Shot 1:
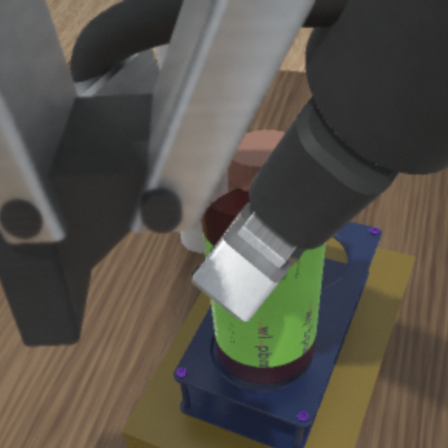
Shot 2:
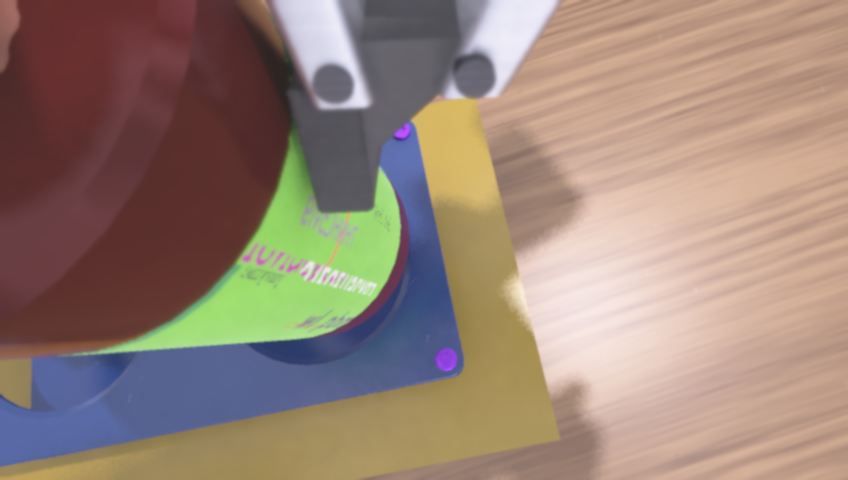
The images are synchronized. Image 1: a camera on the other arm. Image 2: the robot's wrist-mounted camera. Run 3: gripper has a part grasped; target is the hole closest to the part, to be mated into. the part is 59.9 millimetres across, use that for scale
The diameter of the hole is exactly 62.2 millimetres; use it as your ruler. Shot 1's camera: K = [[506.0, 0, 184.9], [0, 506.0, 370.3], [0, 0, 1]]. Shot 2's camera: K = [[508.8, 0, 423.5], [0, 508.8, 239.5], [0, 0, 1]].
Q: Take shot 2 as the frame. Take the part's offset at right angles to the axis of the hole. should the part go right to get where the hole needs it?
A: no

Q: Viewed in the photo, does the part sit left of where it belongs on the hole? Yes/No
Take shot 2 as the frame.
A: No

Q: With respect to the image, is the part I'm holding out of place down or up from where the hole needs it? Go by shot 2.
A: up

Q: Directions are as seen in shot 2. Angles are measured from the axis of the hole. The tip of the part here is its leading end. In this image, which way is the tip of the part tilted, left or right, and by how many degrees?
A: Right, 3 degrees

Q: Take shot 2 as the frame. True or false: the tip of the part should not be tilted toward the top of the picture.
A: True

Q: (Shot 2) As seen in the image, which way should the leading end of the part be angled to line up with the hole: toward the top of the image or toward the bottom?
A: bottom
